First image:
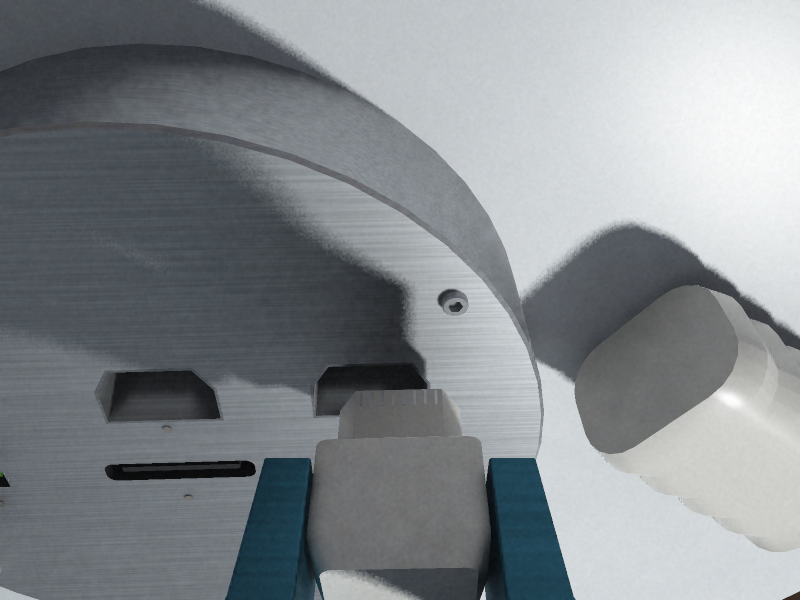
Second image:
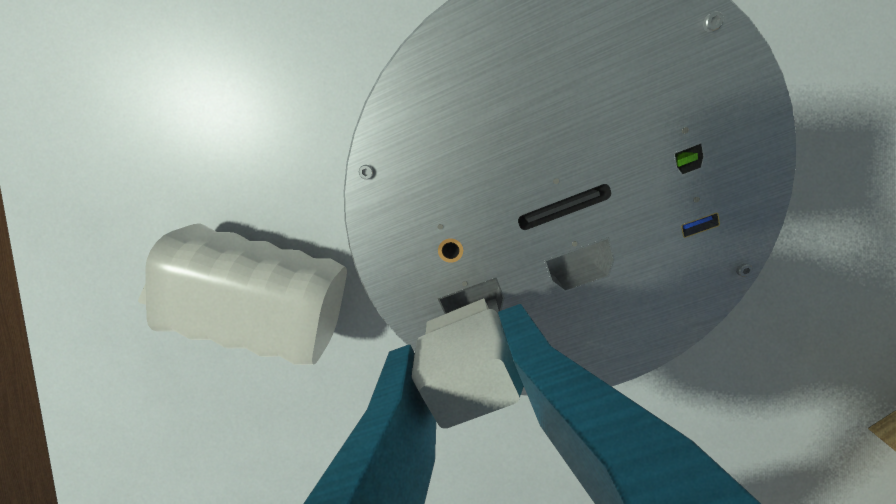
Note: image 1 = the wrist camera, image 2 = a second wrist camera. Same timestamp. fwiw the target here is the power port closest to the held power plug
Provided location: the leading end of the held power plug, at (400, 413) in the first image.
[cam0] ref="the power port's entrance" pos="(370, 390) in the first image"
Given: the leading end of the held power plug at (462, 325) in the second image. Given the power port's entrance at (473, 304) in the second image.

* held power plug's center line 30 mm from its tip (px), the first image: (400, 553)
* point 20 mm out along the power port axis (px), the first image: (371, 469)
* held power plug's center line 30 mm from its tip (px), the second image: (468, 377)
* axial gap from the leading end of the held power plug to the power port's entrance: 8.5 mm
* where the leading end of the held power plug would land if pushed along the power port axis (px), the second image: (462, 314)
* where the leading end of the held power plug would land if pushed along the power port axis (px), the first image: (398, 382)

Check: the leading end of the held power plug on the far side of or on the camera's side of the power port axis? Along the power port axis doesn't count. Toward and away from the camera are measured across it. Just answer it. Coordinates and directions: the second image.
far side

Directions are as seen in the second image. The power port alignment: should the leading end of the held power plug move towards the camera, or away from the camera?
towards

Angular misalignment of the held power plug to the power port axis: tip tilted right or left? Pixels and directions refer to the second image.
left

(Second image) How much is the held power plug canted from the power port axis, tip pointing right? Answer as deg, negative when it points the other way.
-2

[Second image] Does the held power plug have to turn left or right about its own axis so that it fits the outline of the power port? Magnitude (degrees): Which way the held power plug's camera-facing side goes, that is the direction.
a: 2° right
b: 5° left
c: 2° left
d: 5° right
a

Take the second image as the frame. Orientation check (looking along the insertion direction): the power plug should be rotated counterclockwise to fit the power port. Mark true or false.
False

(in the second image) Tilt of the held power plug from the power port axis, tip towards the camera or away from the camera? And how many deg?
away, 1°

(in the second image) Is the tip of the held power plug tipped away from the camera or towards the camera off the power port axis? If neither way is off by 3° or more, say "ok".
ok
